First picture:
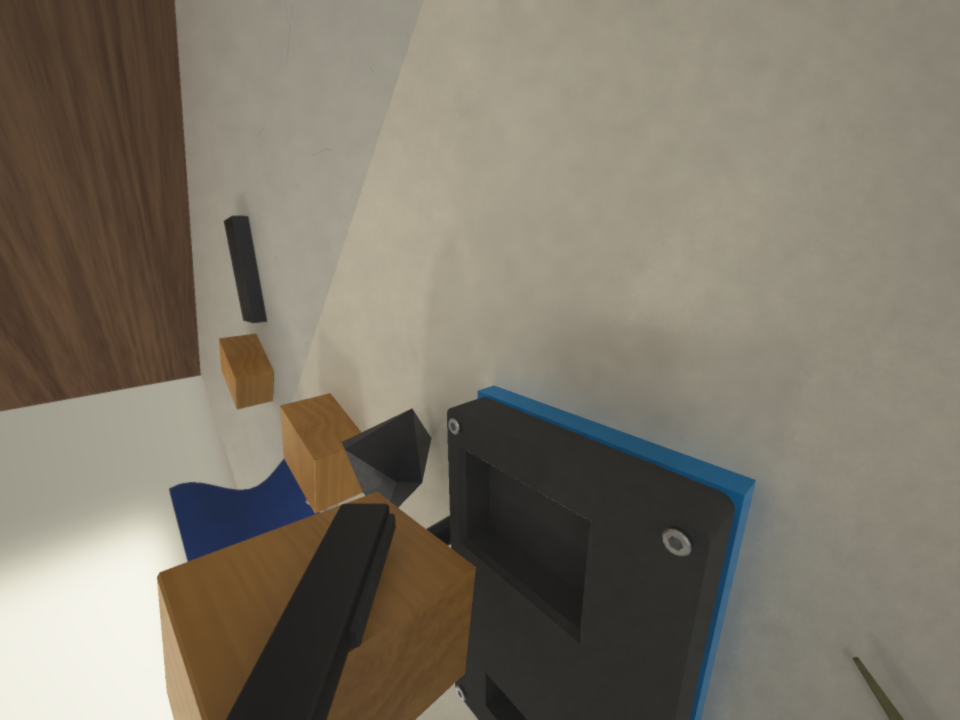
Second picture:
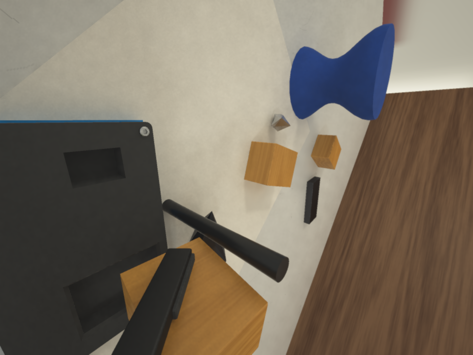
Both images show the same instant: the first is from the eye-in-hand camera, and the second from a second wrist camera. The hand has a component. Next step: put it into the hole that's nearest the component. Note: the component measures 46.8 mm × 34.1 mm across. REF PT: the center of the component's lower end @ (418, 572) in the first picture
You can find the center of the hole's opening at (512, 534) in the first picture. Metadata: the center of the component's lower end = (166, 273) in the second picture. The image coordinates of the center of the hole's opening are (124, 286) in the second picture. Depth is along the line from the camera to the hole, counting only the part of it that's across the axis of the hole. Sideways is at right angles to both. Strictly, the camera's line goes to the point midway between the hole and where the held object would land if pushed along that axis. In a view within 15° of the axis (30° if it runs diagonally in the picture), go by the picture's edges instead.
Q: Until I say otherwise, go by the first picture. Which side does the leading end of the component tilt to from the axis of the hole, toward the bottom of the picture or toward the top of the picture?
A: down
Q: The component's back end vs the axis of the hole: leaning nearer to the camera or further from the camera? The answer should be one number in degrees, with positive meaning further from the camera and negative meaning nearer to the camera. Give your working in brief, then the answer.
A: If it were straight, the component would be seen about 68° from end-on
It's seen about 60° from end-on
Its back end leans 68 - 60 = 8° nearer to the camera, so its leading end points further from the camera
Answer: -8
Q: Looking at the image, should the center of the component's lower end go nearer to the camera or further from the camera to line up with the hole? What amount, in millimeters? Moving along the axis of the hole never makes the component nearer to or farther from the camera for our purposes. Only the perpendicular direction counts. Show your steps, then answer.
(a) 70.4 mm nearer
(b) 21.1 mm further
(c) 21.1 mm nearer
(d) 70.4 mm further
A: The first picture: leading end at (418, 572), hole at (512, 534)
The second picture: leading end at (166, 273), hole at (124, 286)
Let g be the gap along the axis, d the offset away from the first picture's camera, and s the offset downward in the first picture
s ≈ -5.9 mm
In the first picture it looks 30.9 mm out along the axis: 0.82 g + 0.57 d + 0.02 s = 30.9
In the second picture it looks 9.3 mm out along the axis: 0.66 g - 0.45 d - 0.6 s = 9.3
Solving: g = 23.1 mm, d = 21.1 mm
Answer: c
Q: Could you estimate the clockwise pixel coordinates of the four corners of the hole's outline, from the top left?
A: (461, 452), (585, 525), (576, 634), (462, 540)
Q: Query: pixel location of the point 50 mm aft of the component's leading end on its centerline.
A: (233, 682)
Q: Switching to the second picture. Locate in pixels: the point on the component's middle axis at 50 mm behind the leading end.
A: (215, 346)
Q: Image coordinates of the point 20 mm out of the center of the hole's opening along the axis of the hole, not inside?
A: (136, 305)
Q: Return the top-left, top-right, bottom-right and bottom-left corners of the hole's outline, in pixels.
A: (68, 287), (157, 245), (162, 285), (84, 336)
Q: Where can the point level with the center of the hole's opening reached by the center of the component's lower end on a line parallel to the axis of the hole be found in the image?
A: (149, 256)
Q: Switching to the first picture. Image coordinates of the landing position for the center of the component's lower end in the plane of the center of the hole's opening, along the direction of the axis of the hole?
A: (474, 536)
